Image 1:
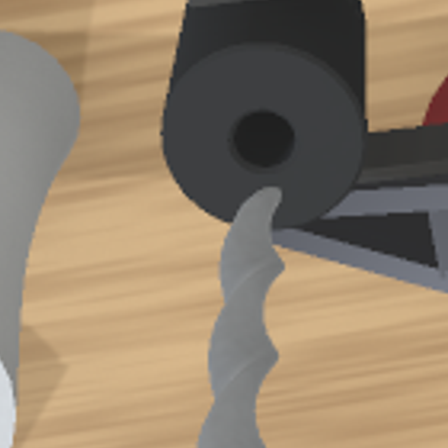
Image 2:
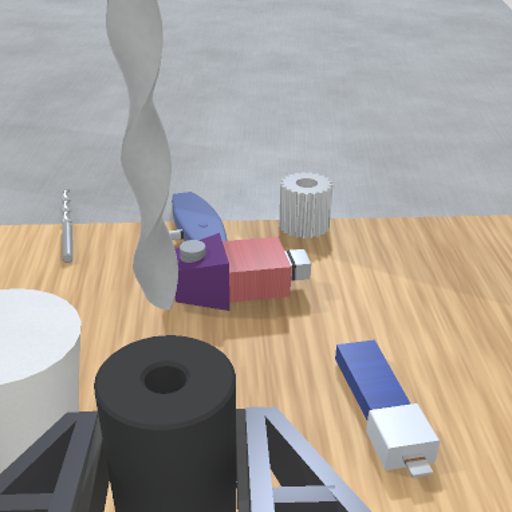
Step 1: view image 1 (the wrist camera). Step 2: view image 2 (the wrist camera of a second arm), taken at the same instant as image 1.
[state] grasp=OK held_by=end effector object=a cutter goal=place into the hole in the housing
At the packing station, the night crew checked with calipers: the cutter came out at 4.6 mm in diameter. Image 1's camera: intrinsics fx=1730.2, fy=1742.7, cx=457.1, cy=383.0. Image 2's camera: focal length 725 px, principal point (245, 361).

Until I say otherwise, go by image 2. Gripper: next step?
It's lined up and straight, so slide it straight in.
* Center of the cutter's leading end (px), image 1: (258, 208)
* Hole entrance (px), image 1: (264, 142)
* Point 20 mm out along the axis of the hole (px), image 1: (252, 271)
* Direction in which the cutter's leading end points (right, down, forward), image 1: [-0.05, -0.56, 0.83]
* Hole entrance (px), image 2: (165, 376)
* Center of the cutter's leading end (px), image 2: (158, 299)
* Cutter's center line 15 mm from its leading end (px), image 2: (146, 164)
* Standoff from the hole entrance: 0.011 m
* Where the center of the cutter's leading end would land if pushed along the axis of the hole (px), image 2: (165, 376)
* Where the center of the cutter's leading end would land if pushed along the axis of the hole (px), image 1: (264, 142)

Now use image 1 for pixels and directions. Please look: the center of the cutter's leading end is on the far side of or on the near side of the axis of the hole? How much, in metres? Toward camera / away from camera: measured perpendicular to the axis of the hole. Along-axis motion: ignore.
0.000 m

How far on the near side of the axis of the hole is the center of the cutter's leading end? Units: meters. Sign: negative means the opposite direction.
0.000
